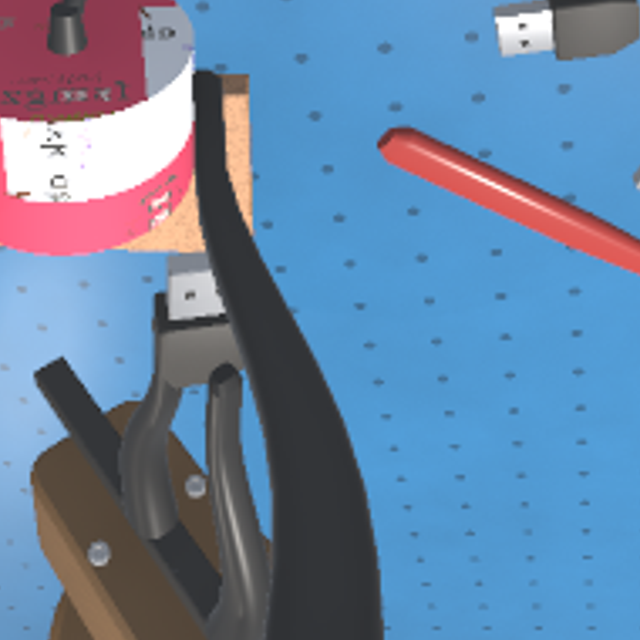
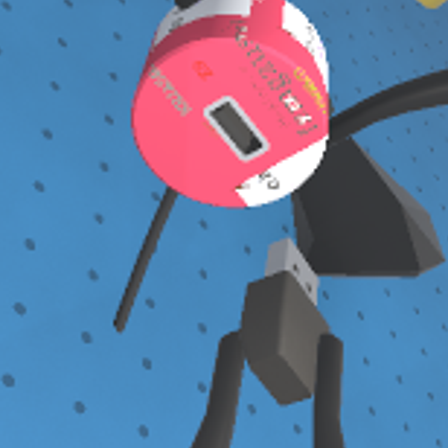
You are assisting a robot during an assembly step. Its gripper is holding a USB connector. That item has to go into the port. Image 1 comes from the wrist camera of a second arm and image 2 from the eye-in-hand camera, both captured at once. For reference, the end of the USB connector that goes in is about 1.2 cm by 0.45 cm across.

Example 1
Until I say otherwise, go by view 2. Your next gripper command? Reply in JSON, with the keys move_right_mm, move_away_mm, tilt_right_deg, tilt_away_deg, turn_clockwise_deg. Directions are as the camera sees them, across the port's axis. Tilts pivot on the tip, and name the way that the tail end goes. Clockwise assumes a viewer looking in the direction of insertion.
{"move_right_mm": -13.2, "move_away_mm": -15.8, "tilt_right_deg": 3, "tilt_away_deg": -2, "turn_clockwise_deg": -5}
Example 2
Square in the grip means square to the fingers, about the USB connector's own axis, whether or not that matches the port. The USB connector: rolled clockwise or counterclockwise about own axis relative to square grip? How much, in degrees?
26° counterclockwise
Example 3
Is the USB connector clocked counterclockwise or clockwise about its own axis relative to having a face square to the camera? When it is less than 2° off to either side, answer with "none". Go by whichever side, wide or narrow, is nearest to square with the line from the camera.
Counterclockwise
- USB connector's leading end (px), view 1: (203, 260)
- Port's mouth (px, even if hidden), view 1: (75, 172)
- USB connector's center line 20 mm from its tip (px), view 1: (201, 334)
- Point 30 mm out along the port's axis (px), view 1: (83, 304)
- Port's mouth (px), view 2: (236, 129)
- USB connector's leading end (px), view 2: (294, 261)
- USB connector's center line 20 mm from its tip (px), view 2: (285, 337)
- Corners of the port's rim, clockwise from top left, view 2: (208, 112), (228, 100), (264, 146), (245, 157)
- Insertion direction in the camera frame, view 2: [0.00, -0.61, 0.80]
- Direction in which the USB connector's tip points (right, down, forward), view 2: [0.06, -0.63, 0.77]
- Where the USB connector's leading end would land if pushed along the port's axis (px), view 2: (296, 200)
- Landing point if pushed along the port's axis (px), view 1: (204, 168)
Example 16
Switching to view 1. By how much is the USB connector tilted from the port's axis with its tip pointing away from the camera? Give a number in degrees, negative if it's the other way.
-4
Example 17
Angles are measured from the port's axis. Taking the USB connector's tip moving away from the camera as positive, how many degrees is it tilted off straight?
-4°
